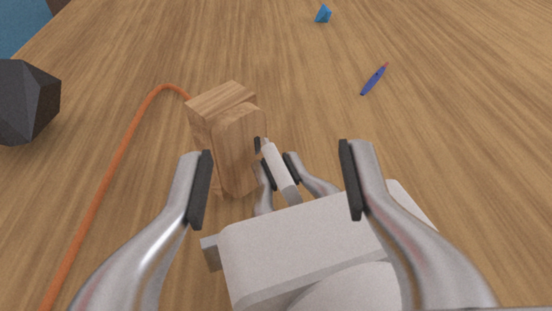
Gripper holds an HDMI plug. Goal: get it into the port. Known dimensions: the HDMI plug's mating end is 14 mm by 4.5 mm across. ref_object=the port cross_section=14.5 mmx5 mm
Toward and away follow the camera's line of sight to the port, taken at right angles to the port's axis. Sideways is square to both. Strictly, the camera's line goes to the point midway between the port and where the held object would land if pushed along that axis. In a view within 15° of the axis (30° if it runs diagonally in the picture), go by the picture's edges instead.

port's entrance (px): (257, 145)
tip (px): (267, 144)
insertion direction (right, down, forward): [-0.68, -0.49, 0.55]
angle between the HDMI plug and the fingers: 0°
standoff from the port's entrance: 6 mm
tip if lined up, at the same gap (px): (264, 150)
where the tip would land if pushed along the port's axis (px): (260, 140)

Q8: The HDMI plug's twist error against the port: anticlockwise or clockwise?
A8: The twist error is anticlockwise.

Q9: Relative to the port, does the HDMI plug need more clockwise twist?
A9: Yes.

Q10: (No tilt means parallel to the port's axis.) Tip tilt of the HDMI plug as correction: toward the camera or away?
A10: As correction, the tip should be tilted 14° toward the camera.

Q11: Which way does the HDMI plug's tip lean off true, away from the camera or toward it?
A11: Away

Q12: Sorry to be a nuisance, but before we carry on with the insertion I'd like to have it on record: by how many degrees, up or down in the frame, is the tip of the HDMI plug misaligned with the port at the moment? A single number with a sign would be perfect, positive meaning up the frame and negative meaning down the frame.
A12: +20°

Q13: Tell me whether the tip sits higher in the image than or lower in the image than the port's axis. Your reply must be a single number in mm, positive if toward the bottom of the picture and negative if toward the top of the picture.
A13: -4
